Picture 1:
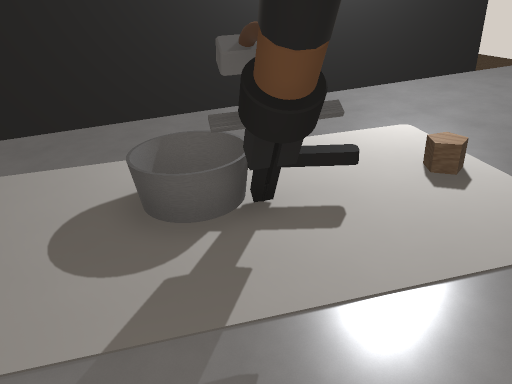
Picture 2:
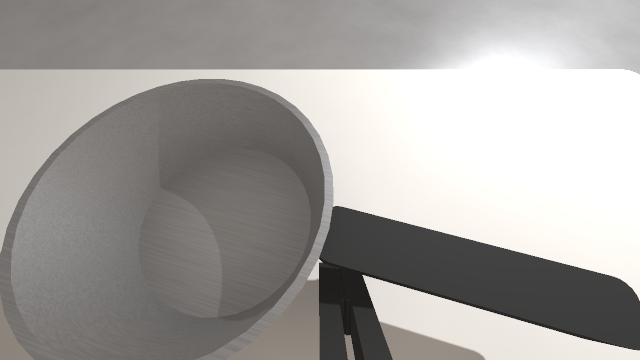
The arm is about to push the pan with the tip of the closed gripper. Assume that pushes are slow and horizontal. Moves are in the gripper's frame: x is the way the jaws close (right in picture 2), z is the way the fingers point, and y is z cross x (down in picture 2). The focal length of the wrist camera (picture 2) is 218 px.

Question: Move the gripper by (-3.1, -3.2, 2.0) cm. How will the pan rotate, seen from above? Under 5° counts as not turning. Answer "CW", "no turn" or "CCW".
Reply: CCW
